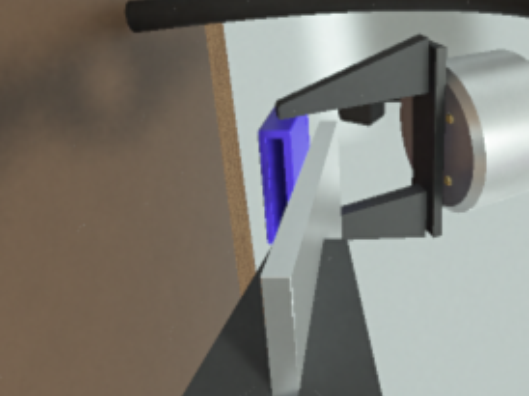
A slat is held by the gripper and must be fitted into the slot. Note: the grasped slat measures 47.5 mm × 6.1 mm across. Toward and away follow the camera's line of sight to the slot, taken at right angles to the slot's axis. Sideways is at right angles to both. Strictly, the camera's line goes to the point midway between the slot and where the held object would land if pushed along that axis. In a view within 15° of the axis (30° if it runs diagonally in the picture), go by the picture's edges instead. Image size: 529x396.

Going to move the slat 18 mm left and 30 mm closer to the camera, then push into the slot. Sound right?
Not yet. That move goes the wrong way. Shift the slat 18 mm left and 30 mm farther from the camera. Then slide it straight in.

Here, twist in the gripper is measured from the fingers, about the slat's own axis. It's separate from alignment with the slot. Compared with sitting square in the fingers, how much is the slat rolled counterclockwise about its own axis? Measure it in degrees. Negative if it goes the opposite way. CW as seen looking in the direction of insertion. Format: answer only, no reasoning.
0

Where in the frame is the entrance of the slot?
(278, 190)

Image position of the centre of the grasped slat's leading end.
(331, 181)

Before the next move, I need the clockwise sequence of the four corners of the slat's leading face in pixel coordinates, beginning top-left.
(319, 120), (337, 120), (342, 238), (325, 238)

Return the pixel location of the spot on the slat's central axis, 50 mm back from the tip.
(306, 280)

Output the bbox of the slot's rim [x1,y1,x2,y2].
[266, 138, 289, 238]

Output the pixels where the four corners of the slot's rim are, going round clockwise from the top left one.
(266, 138), (282, 138), (289, 238), (274, 238)

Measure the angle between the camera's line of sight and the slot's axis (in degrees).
34°

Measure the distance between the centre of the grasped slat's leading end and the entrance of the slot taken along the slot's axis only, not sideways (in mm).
30 mm

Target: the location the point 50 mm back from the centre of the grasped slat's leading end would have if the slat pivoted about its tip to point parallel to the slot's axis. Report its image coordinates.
(305, 279)
